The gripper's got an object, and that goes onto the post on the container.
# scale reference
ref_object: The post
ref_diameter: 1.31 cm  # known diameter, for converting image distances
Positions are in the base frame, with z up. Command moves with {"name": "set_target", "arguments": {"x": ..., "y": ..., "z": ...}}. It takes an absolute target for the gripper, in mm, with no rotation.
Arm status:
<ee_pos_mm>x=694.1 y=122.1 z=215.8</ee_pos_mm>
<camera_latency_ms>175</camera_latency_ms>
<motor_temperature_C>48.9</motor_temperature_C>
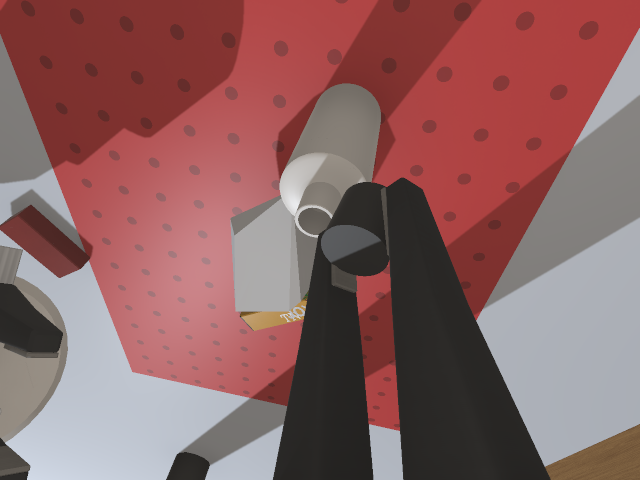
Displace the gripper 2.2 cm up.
{"name": "set_target", "arguments": {"x": 694.1, "y": 122.1, "z": 237.8}}
